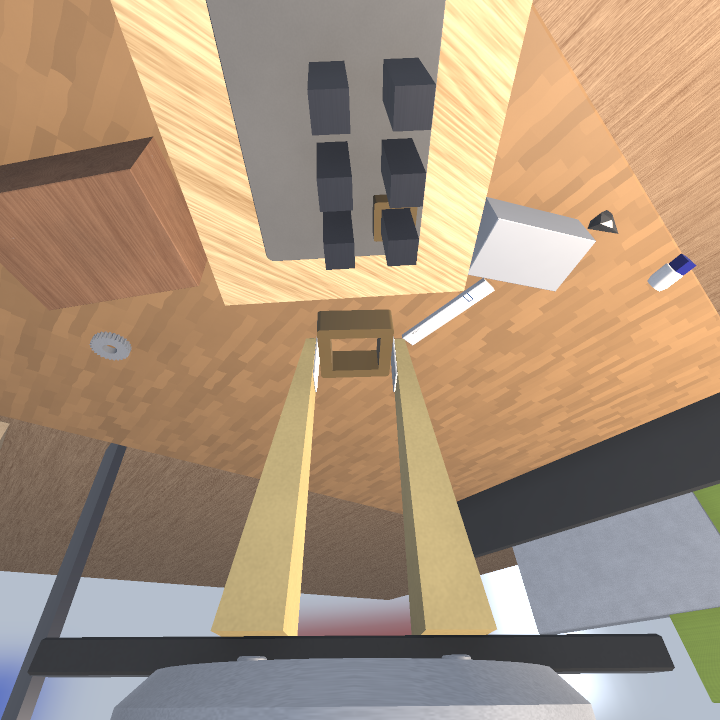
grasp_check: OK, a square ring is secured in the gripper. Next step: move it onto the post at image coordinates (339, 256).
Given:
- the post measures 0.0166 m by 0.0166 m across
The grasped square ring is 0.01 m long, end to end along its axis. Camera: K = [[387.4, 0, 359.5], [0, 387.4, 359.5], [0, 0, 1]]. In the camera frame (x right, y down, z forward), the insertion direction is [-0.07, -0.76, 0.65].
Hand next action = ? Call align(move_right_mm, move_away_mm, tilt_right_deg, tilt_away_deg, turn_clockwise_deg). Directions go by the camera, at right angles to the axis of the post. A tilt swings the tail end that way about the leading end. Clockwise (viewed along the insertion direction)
align(-4.0, 21.6, 1, 0, -2)

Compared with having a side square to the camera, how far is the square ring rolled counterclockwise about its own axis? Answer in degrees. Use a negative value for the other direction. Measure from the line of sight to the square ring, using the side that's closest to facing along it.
-2

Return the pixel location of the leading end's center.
x=354, y=335

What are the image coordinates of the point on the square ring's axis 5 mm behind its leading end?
x=354, y=345

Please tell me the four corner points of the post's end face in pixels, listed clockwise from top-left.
x=323, y=244, x=354, y=242, x=355, y=268, x=325, y=270

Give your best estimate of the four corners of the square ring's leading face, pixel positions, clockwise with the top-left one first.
x=317, y=310, x=391, y=308, x=386, y=356, x=321, y=358

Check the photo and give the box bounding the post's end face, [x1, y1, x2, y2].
[323, 242, 355, 270]

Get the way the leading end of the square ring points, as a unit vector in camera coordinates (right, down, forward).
[-0.05, -0.76, 0.64]

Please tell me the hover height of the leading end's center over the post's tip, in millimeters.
82

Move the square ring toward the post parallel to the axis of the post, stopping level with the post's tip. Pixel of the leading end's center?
x=344, y=220
